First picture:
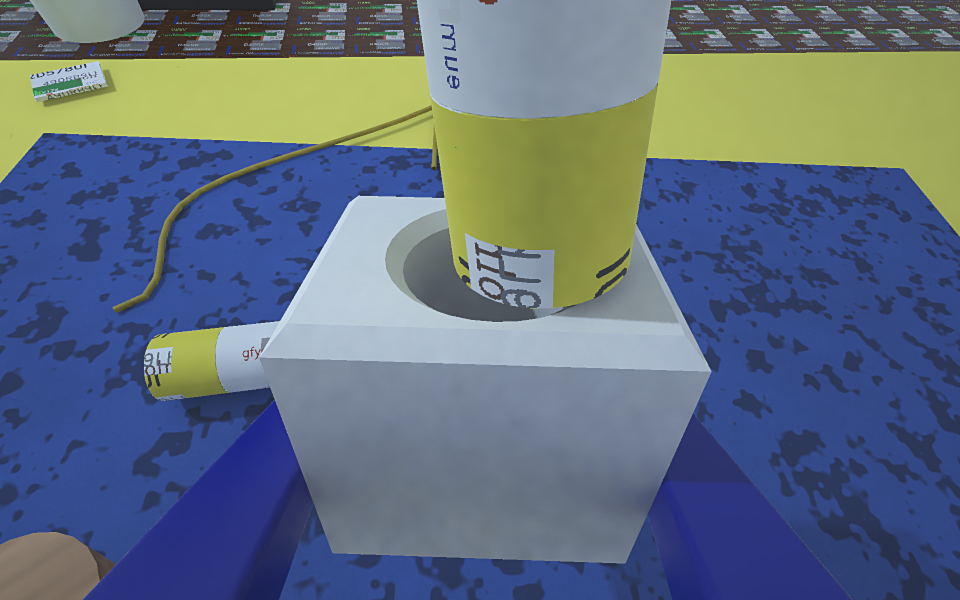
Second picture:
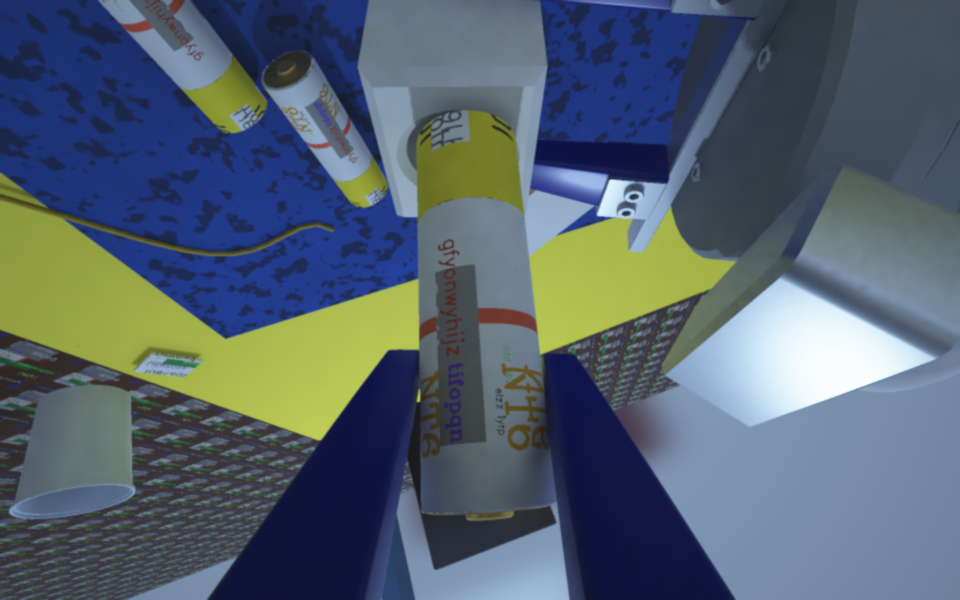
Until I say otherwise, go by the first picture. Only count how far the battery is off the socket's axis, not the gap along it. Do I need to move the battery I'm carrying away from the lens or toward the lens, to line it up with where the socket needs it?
I need to move it away from the lens.

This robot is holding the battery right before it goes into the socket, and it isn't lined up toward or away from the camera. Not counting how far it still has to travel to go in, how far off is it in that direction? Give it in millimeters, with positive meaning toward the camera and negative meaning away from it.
+1.5 mm

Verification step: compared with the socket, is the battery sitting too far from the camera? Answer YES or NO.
NO

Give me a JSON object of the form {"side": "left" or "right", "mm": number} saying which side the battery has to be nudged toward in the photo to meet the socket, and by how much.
{"side": "left", "mm": 5.6}

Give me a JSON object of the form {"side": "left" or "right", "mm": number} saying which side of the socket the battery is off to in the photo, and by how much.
{"side": "right", "mm": 5.6}

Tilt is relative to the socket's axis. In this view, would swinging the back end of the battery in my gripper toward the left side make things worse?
Yes

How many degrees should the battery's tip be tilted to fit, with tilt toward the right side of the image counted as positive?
-5°

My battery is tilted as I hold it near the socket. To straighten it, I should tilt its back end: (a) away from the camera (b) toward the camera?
a

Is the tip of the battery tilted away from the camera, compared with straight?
Yes
